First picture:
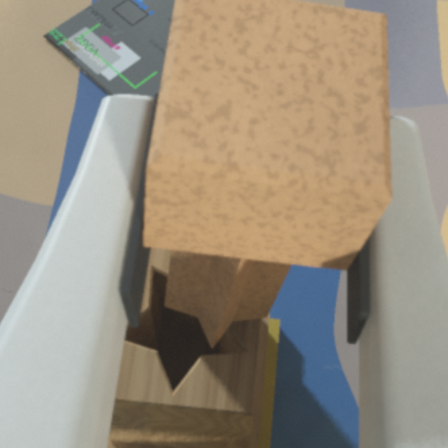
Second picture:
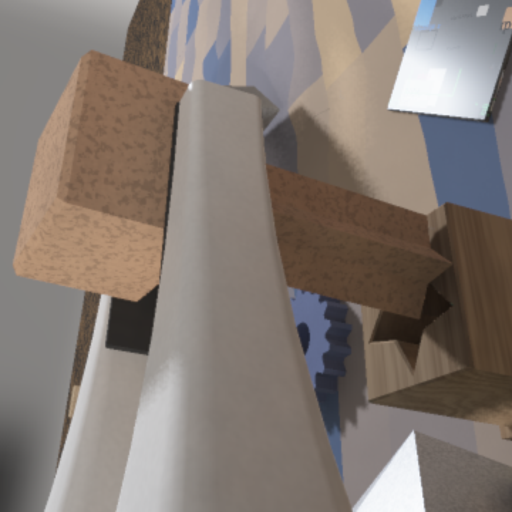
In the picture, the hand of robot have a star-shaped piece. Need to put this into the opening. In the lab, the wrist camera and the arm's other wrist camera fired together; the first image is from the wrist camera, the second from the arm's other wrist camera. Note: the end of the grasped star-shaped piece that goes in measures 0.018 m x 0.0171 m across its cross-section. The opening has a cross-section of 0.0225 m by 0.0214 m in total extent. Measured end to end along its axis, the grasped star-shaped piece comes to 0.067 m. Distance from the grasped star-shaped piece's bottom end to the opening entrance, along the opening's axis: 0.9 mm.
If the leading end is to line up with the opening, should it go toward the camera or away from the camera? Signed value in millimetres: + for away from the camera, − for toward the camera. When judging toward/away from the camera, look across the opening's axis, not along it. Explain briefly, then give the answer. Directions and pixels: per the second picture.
The second picture: leading end at (416, 268), opening at (404, 305)
The first picture: leading end at (216, 298), opening at (183, 323)
Let g be the gap along the axis, d the offset away from the second picture's camera, and s the offset downward in the second picture
s ≈ -6.7 mm
In the second picture it looks -0.8 mm out along the axis: 0.81 g + 0.58 d + 0.02 s = -0.8
In the first picture it looks 6.3 mm across the axis (right is positive): -0.75 d - 0.67 s = 6.3
Solving: g = 0.9 mm, d = -2.4 mm
Answer: +2.4

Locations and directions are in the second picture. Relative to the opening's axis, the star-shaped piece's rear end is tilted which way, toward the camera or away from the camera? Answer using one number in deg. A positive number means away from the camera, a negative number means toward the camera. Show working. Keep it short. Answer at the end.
If it were straight, the star-shaped piece would be seen about 54° from end-on
It's seen about 49° from end-on
Its rear end leans 54 - 49 = 5° toward the camera, so its leading end points away from the camera
Answer: -5

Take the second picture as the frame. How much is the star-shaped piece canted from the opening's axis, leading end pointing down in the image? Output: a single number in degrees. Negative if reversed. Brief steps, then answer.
Leading end at (416, 268)
50 mm back along its center line: (155, 194)
If it were straight, that would be at (144, 204)
The difference has a component of 10.0 px up in the image
At about 6.59 px/mm, that's 10.0 / 6.59 = 1.5 mm
Its rear end leans asin(1.5 / 50) = 2° that way, so its leading end points down in the image
Answer: +2

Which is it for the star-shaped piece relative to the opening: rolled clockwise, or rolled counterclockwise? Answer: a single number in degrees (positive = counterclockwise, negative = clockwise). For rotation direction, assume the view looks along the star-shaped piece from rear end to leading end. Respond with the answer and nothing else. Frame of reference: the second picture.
+1
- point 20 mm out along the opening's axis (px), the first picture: (178, 277)
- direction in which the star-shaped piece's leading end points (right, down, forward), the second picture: [0.90, 0.27, 0.35]
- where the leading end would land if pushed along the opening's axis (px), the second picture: (420, 269)
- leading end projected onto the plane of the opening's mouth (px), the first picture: (216, 300)
